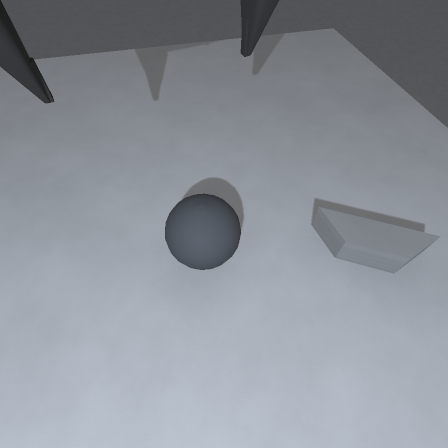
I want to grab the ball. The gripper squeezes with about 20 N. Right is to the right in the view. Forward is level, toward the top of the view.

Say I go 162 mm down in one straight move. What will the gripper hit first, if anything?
The ball
